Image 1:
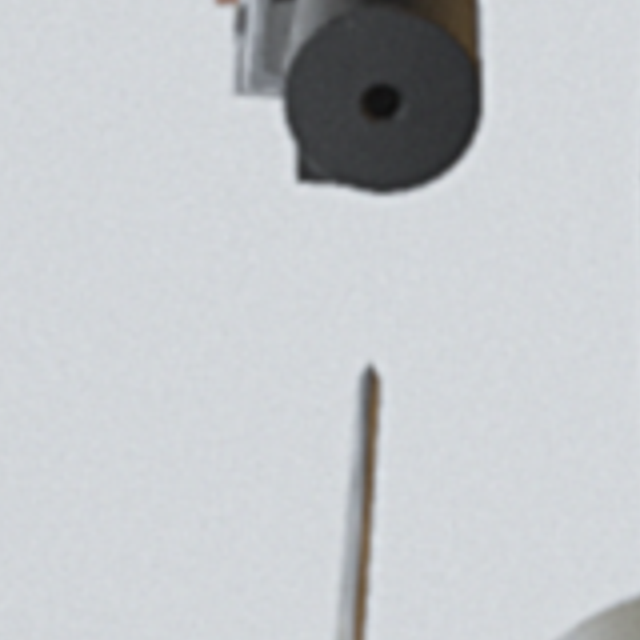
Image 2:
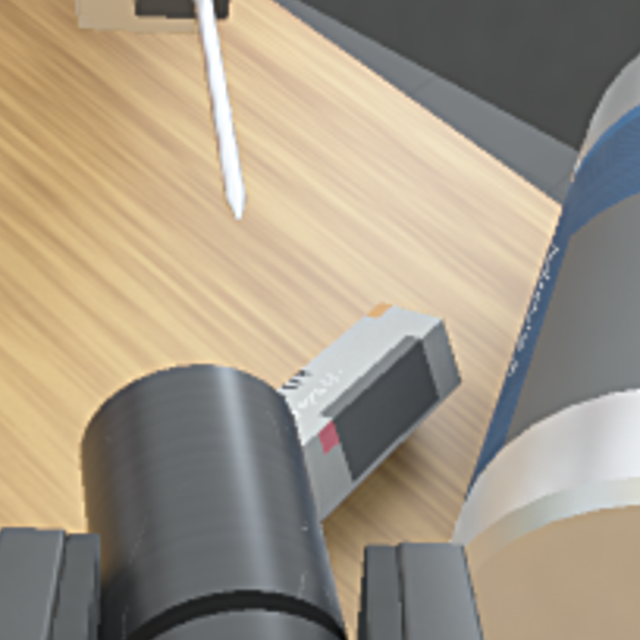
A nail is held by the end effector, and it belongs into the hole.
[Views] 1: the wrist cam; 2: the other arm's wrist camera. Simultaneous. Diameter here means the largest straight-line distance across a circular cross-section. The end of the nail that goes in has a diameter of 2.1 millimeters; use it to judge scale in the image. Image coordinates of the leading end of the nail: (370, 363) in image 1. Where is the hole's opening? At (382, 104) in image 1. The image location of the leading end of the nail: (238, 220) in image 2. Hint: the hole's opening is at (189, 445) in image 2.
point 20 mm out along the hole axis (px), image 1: (376, 193)
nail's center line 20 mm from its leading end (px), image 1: (360, 501)
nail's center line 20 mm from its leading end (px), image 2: (221, 112)
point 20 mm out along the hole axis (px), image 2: (164, 300)
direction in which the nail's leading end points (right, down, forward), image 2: [0.15, 0.59, -0.79]
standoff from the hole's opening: 33.5 mm
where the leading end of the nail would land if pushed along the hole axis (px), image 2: (292, 446)
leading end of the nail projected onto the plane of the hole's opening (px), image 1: (381, 193)
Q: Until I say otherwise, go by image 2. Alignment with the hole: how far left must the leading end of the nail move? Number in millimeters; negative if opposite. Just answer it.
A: 8.5
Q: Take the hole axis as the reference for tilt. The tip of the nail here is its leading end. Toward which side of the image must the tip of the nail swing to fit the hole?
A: Right
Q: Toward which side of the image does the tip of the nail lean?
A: Left
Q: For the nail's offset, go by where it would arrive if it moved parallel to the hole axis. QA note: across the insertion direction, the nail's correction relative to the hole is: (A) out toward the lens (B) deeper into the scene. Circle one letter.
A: A
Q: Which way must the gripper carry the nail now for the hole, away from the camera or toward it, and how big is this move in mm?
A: Toward the camera, 2.5 mm.
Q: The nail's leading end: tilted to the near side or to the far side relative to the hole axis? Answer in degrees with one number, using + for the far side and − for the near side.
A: 0
